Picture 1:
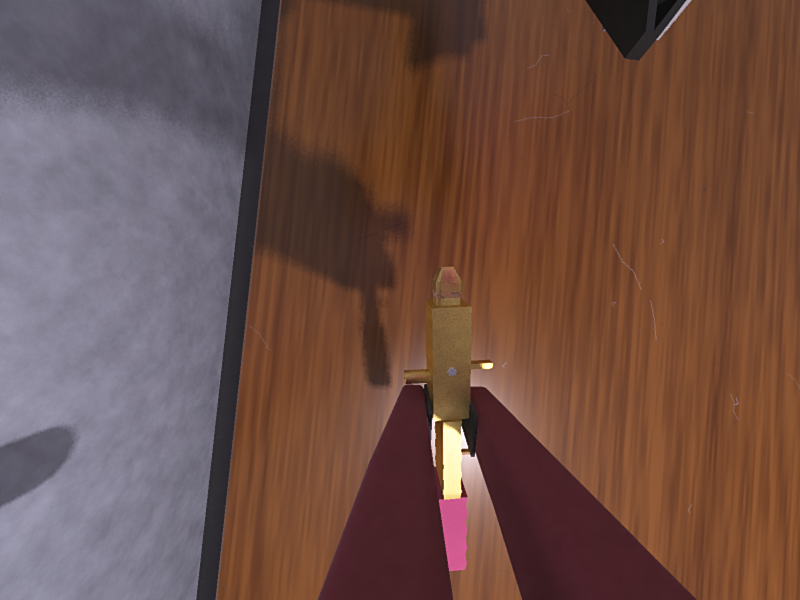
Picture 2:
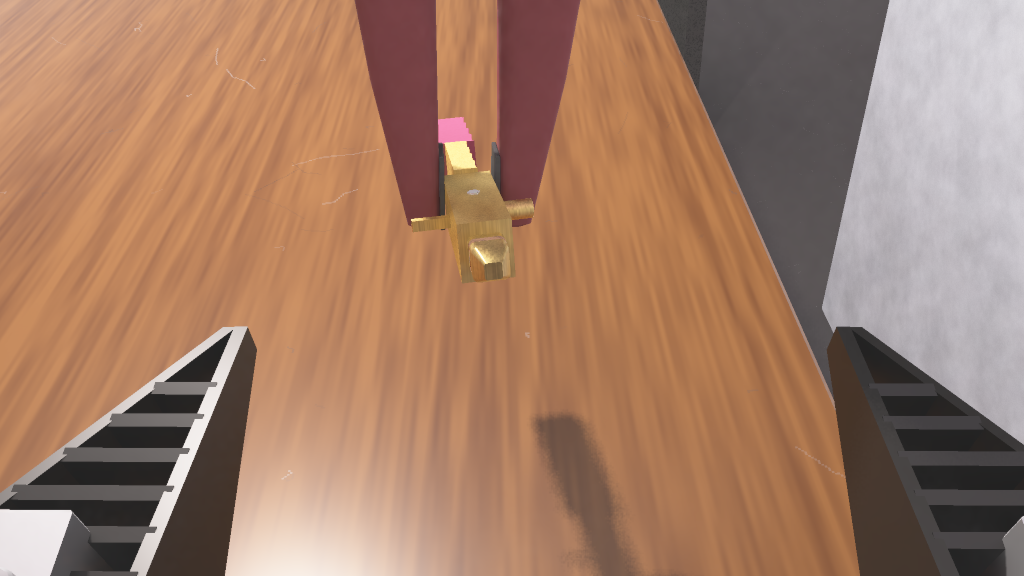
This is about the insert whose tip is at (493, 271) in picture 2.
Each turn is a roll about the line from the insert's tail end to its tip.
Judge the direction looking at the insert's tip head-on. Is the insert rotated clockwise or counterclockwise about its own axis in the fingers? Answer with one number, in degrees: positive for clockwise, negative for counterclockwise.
-5
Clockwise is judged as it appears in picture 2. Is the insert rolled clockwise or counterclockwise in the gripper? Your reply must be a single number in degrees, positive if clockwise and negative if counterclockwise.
-5
